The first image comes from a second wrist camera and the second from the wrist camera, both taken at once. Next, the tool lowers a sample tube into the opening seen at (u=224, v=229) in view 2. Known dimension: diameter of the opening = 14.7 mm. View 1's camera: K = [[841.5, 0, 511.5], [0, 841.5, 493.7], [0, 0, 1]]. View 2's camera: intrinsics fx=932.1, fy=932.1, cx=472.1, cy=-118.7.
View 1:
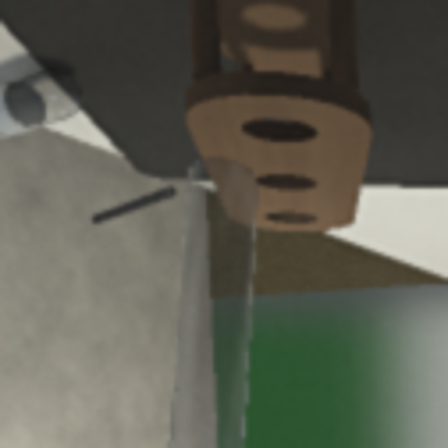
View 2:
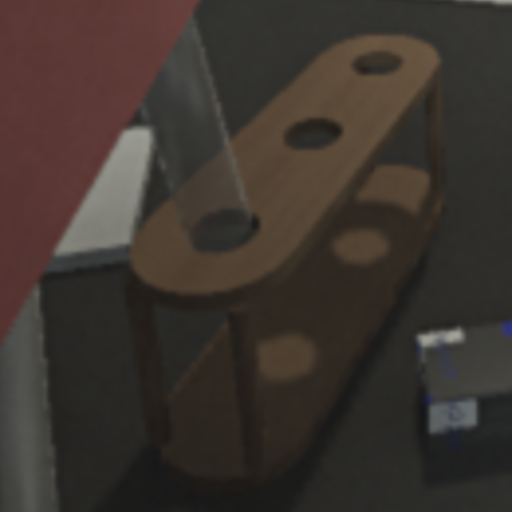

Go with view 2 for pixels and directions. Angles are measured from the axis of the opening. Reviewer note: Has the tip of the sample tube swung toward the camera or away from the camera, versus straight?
The tip has swung 16° away from the camera.
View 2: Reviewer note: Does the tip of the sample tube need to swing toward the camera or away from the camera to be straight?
The tip needs to swing 16° toward the camera.
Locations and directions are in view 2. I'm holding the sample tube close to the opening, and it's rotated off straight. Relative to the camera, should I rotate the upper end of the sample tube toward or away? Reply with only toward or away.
away
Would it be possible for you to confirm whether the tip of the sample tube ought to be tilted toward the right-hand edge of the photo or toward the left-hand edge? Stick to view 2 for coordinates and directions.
It ought to be tilted toward the left-hand edge.
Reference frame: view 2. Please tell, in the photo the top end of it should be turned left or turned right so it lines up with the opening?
right
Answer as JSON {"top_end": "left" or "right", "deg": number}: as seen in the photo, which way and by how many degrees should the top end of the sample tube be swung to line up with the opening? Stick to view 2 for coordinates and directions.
{"top_end": "right", "deg": 7}
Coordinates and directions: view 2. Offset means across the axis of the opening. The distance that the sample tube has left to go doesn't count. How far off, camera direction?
17.1 mm too close to the camera.
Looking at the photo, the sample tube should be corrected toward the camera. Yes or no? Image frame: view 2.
No
